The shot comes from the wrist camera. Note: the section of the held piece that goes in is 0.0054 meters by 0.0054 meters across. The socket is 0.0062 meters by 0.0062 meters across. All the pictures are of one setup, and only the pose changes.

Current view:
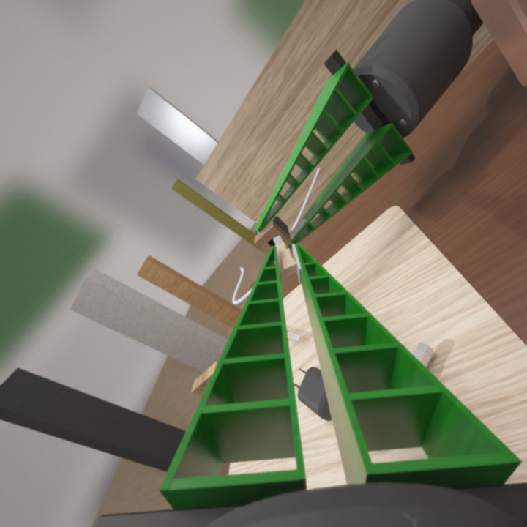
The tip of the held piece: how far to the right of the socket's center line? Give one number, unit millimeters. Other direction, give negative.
3.8

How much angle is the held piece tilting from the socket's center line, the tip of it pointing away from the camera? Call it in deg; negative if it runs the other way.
4

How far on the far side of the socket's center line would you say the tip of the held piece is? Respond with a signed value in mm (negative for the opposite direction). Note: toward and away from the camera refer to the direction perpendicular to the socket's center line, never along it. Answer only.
-2.4

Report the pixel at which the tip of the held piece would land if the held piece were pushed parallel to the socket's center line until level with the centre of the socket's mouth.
(277, 239)

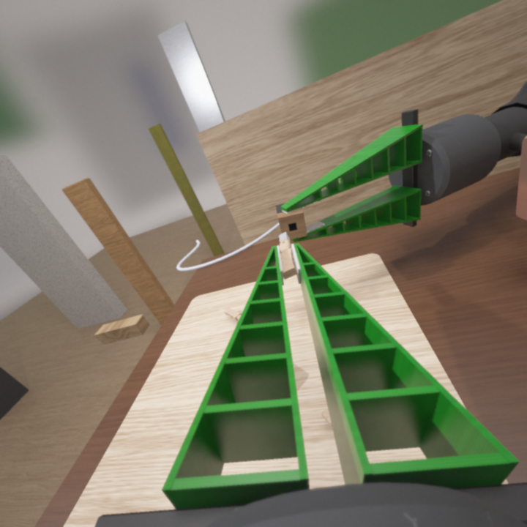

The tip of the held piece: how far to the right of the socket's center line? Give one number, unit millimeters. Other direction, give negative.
-7.9

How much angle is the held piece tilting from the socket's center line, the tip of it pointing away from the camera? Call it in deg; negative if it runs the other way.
-1

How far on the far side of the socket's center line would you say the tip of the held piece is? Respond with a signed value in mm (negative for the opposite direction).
0.4

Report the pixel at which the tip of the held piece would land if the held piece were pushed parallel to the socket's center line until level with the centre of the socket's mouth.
(282, 230)

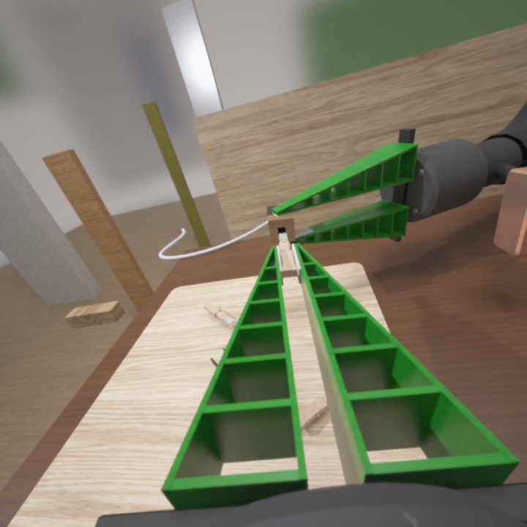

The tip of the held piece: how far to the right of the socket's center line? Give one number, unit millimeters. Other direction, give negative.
0.0

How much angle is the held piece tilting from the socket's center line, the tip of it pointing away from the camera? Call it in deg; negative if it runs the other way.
0

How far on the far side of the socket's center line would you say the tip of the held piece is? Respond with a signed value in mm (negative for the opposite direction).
0.0

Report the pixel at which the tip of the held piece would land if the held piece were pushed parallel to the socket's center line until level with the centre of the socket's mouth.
(281, 230)

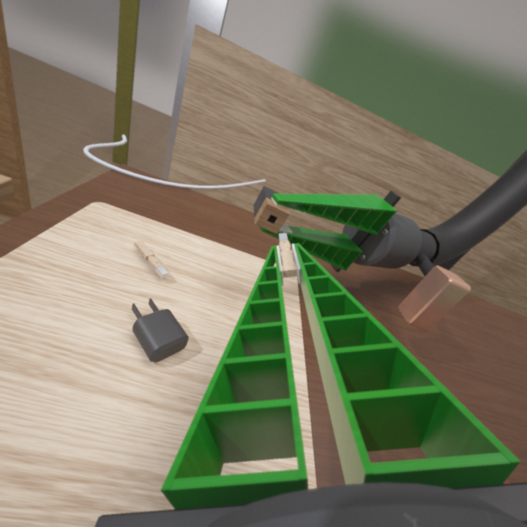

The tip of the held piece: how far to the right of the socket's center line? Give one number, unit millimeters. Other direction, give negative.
4.8

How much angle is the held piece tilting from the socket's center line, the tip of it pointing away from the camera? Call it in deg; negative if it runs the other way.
8

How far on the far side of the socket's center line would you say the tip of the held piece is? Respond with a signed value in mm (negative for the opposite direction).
7.5

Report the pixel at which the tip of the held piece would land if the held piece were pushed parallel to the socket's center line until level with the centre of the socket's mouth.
(280, 226)

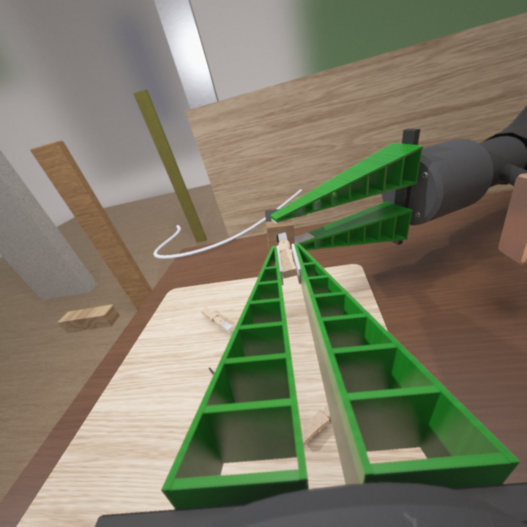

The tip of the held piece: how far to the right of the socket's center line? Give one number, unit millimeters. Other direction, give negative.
1.5

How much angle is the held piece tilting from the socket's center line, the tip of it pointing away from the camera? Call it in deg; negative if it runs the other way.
2

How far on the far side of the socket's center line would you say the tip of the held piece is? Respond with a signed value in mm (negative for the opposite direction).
-1.4

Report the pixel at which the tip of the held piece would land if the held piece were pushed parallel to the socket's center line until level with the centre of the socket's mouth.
(282, 236)
